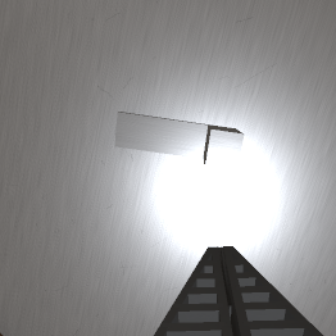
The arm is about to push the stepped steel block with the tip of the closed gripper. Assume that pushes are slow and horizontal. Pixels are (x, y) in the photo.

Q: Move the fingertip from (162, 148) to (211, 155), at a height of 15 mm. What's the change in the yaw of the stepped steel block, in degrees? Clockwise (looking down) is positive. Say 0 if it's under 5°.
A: -15
